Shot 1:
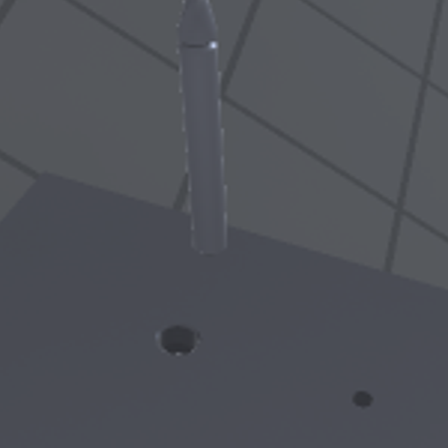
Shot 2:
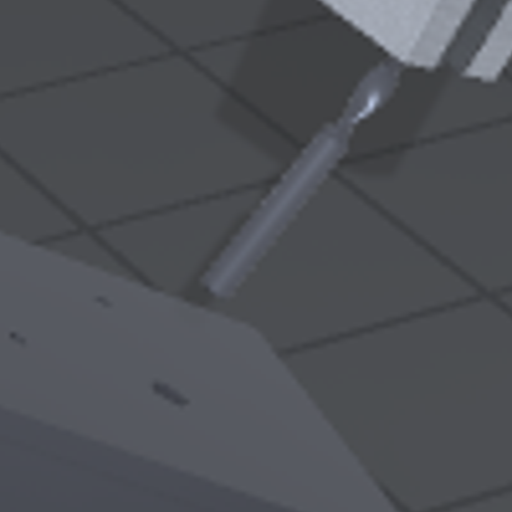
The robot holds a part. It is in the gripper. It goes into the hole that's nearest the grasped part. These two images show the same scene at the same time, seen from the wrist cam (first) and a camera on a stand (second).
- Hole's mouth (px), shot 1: (178, 338)
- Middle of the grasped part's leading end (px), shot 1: (210, 246)
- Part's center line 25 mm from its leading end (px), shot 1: (198, 53)
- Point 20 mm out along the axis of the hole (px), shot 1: (183, 217)
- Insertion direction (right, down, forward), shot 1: [0.00, 0.72, 0.69]
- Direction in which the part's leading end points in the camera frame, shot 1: [0.10, 0.78, 0.62]
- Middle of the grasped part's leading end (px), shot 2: (213, 290)
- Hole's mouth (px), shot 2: (169, 393)
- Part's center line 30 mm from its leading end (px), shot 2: (354, 113)
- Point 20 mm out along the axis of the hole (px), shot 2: (244, 267)
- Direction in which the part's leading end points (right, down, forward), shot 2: [-0.58, 0.79, 0.20]
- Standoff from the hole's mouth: 15.9 mm
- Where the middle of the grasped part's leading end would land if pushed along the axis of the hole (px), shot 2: (153, 391)
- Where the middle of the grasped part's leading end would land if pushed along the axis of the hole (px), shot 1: (204, 340)
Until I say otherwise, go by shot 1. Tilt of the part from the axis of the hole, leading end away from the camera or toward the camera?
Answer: Toward
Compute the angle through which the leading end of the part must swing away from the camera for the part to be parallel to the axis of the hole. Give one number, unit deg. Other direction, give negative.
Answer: 5
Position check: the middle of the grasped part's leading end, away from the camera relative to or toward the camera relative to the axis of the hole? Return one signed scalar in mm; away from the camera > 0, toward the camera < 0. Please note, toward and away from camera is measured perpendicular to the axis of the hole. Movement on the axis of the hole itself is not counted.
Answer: -0.1
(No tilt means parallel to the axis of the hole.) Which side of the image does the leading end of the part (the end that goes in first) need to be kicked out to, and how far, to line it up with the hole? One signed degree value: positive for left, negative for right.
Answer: 6°
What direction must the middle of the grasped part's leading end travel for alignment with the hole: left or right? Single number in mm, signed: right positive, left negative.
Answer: -3.4
